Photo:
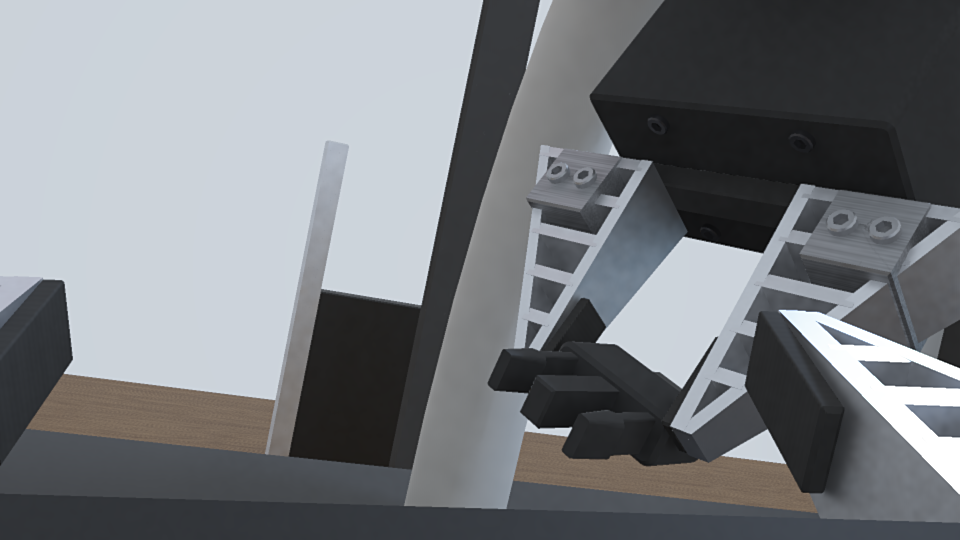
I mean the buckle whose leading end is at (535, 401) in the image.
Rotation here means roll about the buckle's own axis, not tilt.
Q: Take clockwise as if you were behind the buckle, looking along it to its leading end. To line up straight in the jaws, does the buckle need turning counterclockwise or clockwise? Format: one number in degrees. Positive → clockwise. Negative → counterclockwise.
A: 16
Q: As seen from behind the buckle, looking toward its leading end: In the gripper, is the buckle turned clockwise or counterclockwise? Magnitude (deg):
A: Counterclockwise, 16°
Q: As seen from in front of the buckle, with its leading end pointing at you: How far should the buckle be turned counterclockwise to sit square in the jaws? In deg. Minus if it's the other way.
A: 16
